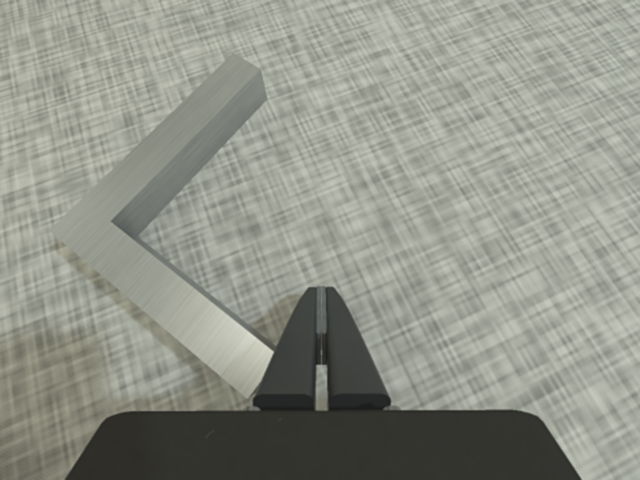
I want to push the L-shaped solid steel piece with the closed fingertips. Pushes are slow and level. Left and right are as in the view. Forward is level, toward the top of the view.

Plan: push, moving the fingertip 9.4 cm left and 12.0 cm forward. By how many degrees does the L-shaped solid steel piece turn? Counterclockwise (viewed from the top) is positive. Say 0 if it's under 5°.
30

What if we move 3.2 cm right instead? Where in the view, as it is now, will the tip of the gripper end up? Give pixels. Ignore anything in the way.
(395, 300)
